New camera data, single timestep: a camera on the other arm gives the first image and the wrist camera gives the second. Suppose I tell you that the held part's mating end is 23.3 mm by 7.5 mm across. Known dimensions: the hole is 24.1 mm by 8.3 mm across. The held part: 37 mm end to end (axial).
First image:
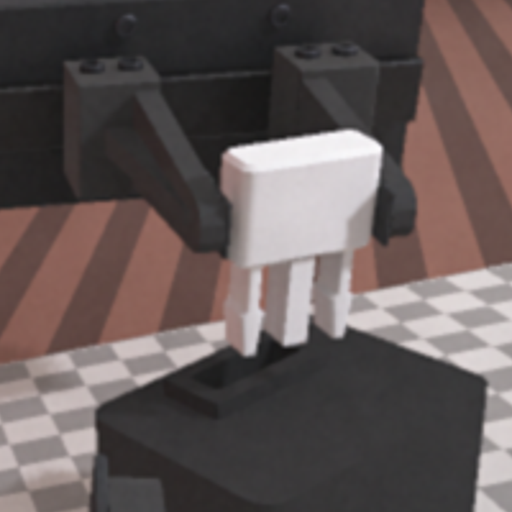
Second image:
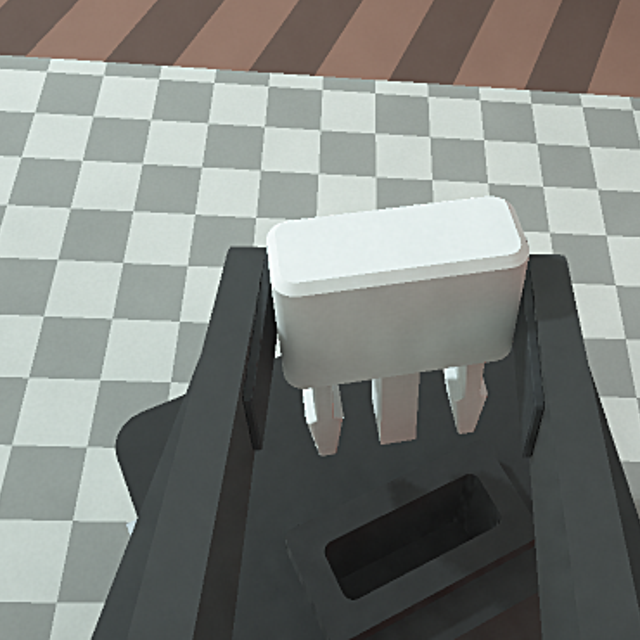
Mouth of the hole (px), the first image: (246, 363)
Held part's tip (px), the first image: (284, 337)
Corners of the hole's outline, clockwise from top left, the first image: (187, 376), (272, 337), (303, 349), (217, 390)
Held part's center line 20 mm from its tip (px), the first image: (294, 238)
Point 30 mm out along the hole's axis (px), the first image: (246, 221)
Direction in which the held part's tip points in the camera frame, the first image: [0.03, 0.85, 0.52]
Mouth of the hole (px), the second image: (414, 533)
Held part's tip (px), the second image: (393, 419)
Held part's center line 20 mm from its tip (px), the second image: (395, 332)
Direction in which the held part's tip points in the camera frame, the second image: [-0.01, 0.69, 0.72]
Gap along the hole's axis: 10.5 mm
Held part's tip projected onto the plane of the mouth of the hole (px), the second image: (388, 453)
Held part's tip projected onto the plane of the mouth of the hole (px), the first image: (283, 386)

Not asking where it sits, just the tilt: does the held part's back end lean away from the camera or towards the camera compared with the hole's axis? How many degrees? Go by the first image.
2 degrees towards

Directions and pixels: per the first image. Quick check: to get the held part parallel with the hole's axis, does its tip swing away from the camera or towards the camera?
Towards

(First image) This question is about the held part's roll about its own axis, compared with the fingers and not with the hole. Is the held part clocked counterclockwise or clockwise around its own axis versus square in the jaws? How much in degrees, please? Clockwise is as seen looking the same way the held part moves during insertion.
12 degrees counterclockwise

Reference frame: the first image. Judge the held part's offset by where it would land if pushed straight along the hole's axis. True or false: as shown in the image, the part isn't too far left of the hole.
True

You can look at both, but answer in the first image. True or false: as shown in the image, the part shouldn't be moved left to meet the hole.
False

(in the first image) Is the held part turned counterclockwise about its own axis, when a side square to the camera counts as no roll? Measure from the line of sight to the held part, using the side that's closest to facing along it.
Yes

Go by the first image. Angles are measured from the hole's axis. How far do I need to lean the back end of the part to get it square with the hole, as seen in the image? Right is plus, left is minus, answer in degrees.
-4°

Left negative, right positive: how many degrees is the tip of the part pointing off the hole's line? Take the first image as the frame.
-4°

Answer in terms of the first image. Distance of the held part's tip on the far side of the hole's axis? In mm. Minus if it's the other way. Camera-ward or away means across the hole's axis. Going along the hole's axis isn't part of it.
-9.7

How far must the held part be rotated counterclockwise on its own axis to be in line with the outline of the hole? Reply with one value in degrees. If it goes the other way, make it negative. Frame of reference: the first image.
18

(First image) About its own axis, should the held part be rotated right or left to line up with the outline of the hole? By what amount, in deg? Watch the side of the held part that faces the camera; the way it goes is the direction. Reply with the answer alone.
18 degrees right

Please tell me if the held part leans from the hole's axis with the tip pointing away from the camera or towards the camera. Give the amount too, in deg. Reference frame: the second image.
2 degrees towards

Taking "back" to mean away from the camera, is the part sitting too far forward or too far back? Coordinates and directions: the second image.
too far back

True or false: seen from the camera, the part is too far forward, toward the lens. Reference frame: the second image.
False
